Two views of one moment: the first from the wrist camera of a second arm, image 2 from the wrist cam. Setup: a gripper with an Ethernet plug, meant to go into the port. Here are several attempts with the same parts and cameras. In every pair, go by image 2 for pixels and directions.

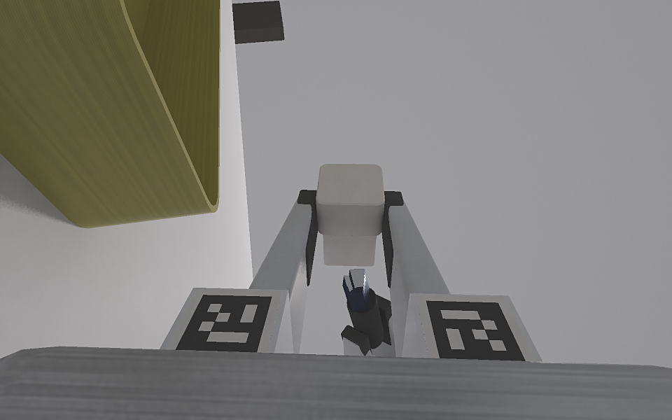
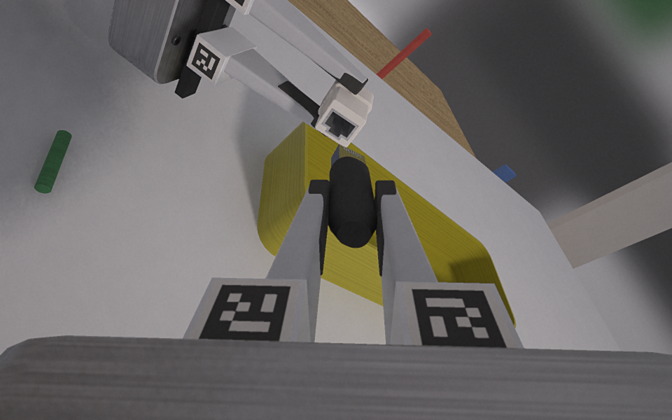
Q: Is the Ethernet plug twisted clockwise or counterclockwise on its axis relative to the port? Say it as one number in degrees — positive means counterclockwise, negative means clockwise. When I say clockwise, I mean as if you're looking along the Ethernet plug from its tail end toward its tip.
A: 5

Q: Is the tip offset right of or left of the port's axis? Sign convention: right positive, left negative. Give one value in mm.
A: 6.7

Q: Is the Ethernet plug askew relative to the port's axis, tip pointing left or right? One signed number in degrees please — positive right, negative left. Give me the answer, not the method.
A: -7
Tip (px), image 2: (347, 156)
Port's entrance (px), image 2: (340, 124)
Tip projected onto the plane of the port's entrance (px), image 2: (354, 127)

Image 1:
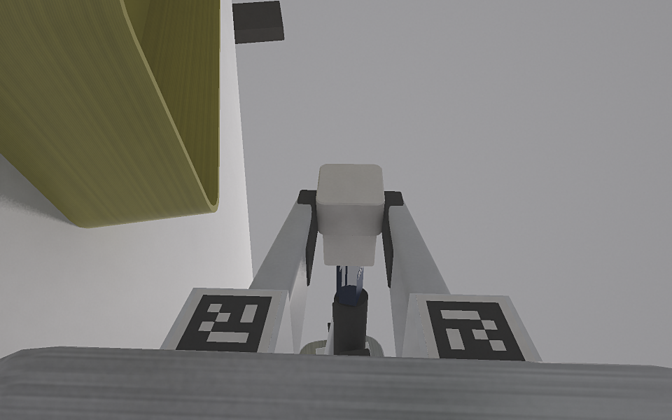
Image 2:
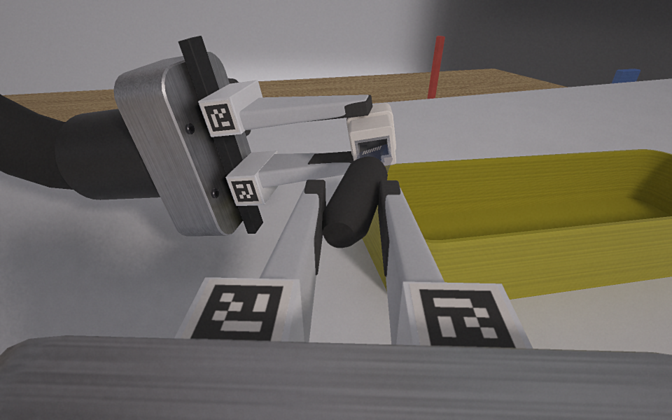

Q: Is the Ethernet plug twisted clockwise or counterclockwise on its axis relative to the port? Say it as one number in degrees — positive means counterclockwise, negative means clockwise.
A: 15

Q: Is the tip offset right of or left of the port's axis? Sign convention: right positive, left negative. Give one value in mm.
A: 0.9

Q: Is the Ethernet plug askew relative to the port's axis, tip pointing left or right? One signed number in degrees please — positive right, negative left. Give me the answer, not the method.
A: 14

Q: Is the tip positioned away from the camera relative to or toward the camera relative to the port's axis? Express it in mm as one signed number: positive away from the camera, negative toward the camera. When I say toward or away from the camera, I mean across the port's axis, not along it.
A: -1.2
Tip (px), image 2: (376, 155)
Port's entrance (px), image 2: (373, 148)
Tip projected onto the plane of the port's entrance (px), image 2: (375, 145)

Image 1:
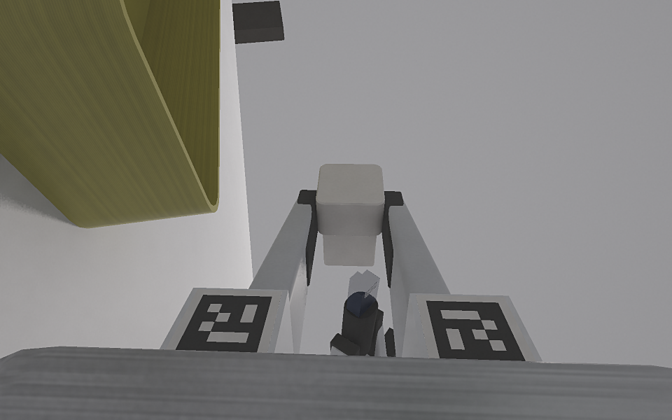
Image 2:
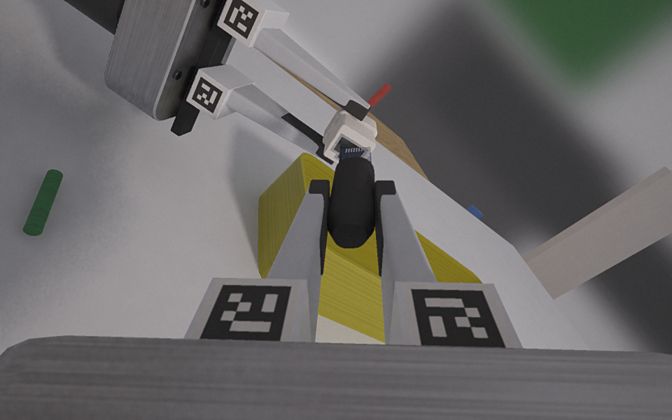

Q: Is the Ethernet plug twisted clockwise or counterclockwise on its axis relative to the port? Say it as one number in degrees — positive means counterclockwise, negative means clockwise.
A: 39

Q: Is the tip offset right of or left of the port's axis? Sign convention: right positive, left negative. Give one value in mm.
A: 3.0

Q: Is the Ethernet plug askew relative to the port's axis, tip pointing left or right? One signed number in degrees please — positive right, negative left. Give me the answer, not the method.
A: 2

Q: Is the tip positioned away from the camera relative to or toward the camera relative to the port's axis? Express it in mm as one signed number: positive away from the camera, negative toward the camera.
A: -5.4
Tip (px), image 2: (356, 155)
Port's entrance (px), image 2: (349, 150)
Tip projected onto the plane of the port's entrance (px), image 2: (356, 138)

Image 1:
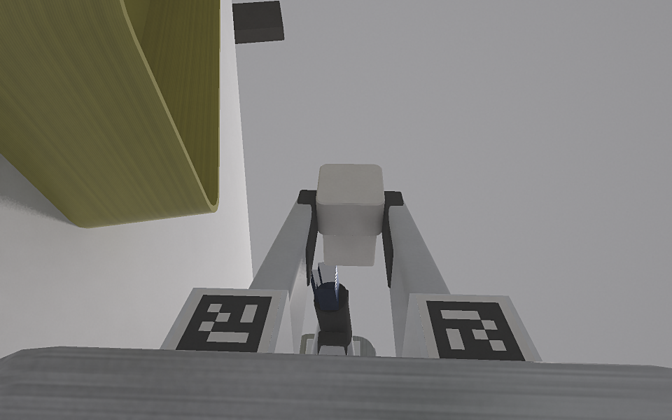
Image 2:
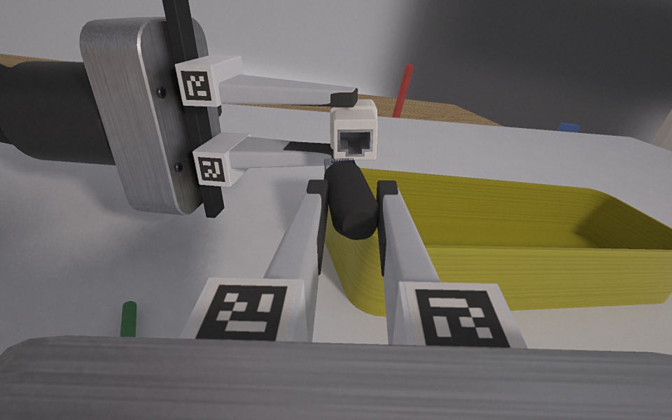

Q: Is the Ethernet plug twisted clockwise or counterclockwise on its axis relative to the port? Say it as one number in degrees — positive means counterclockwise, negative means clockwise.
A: 0

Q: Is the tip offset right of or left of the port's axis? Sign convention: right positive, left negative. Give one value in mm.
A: -7.6

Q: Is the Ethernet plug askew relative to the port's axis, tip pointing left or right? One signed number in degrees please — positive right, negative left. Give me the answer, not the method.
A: -6

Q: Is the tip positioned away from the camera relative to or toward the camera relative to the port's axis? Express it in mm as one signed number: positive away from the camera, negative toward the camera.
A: 7.5
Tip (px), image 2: (338, 166)
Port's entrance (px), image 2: (355, 140)
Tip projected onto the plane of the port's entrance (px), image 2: (338, 159)

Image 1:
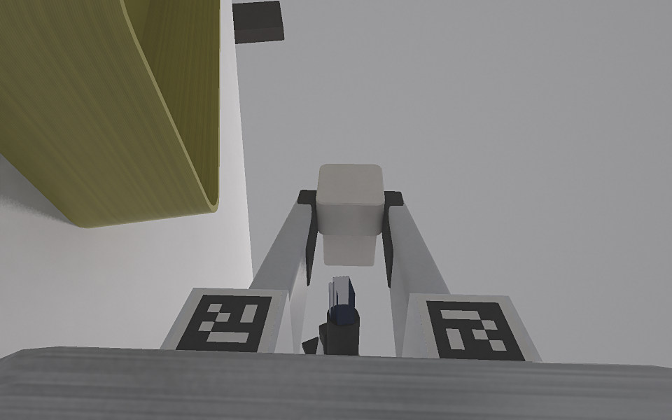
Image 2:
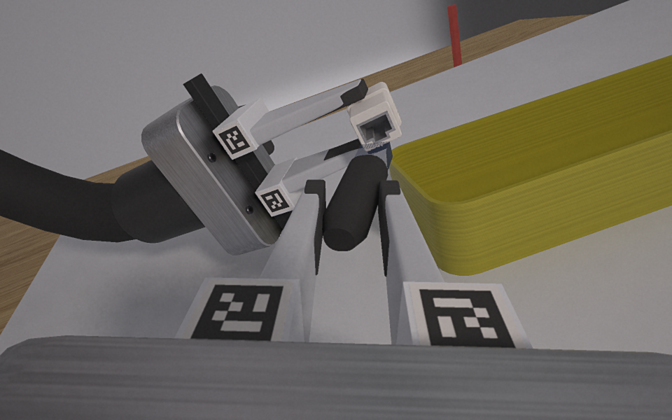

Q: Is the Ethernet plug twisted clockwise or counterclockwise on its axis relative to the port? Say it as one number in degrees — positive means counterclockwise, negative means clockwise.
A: -12

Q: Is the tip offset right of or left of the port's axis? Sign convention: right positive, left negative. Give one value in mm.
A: -0.8

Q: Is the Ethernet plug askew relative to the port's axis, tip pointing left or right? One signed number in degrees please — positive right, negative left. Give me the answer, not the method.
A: 15

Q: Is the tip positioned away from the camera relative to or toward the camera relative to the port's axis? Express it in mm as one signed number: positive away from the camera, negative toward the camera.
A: 2.3
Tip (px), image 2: (376, 150)
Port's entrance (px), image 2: (375, 127)
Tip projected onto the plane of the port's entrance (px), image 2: (374, 133)
